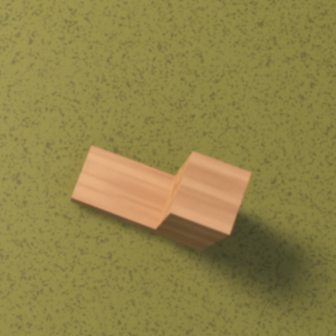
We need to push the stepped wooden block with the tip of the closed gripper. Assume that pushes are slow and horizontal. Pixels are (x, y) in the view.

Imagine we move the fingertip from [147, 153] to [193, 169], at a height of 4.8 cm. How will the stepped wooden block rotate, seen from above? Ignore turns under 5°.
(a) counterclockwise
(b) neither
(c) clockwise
c
